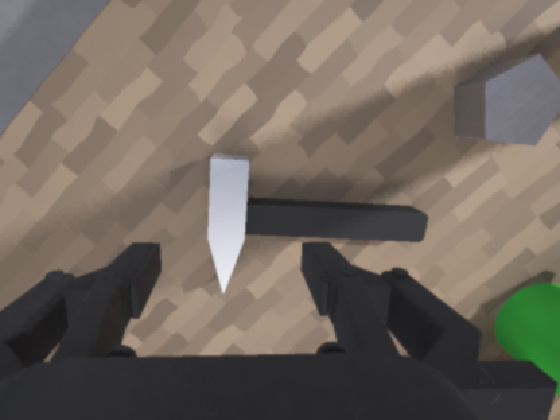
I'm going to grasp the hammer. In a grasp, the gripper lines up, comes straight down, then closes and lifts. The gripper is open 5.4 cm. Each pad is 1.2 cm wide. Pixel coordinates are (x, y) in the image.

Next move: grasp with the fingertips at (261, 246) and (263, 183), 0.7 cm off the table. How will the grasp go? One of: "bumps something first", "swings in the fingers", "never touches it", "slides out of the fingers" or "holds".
holds
